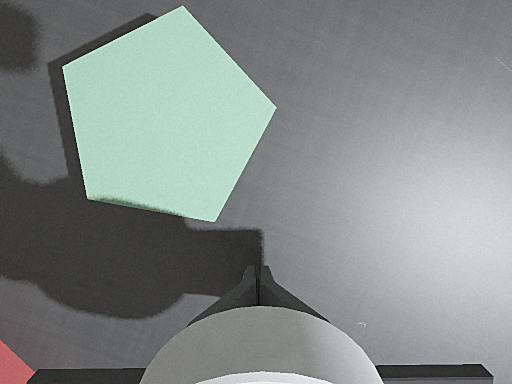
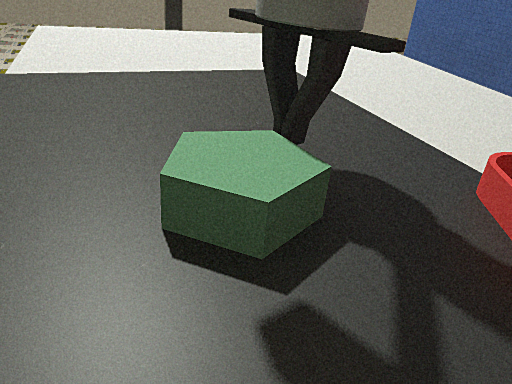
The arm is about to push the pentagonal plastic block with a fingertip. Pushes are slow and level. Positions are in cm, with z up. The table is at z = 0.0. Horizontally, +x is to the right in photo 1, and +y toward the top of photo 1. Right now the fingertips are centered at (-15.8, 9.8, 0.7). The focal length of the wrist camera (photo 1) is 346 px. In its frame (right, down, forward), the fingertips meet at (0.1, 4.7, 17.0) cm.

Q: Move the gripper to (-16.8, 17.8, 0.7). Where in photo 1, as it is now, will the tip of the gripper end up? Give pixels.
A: (236, 120)

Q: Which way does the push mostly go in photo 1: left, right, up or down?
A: up

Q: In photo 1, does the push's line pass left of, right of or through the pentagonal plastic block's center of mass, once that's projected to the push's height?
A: Right of it

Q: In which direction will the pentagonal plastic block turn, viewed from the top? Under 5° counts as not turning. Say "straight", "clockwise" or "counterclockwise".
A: counterclockwise

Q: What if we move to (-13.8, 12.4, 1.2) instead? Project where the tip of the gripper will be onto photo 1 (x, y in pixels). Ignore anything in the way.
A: (301, 237)
